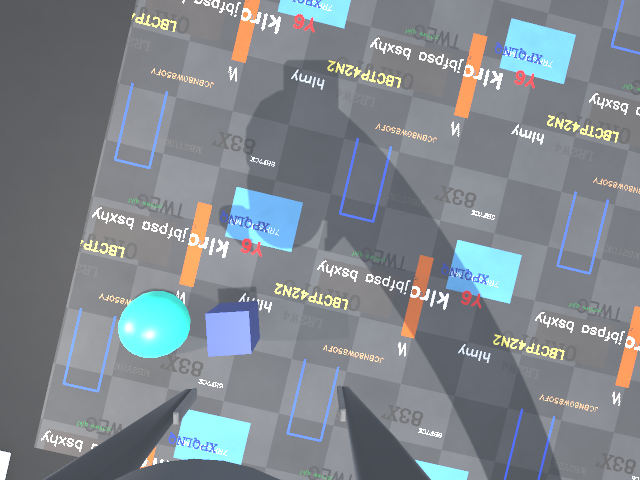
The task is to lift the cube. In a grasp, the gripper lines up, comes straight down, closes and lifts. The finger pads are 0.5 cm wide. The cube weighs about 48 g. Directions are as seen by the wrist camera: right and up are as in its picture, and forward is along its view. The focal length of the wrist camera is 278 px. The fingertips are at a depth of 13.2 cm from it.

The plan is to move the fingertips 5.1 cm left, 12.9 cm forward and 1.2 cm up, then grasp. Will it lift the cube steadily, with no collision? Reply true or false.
false

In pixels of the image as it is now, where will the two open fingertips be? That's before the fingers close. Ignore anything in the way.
[203, 304] and [274, 303]

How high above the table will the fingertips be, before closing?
1.9 cm

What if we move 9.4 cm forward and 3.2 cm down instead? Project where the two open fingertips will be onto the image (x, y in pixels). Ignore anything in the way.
[248, 368] and [329, 366]

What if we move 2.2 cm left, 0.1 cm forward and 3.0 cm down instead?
[151, 454] and [290, 451]

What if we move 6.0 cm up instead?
[197, 266] and [337, 265]

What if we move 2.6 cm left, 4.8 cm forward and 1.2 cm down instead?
[190, 370] and [293, 368]

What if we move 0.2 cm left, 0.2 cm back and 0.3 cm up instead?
[190, 389] and [332, 387]

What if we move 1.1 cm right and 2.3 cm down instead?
[219, 442] and [359, 440]

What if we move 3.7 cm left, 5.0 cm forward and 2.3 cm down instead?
[174, 385] and [276, 384]

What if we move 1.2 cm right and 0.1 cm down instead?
[222, 394] and [361, 392]
